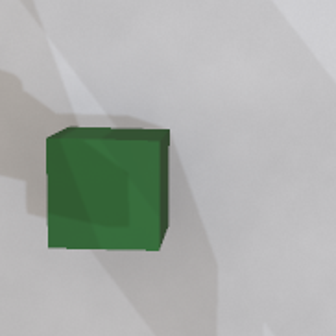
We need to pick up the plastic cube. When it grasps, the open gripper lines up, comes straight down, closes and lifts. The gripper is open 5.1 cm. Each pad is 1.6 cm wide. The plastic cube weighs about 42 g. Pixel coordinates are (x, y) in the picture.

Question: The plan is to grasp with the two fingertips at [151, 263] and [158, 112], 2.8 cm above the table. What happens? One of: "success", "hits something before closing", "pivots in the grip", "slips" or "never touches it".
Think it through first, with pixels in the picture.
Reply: Way in: clear.
The fingers overlap it by 0.8 cm from their tips.
Width at the pads: 3.6 cm
Once gripped, the pads press on it head-on.
Weight: about 42 g
Center of mass: [112, 185], 1.5 cm horizontally from the middle of where it's gripped
The pads can hold that.
Answer: success
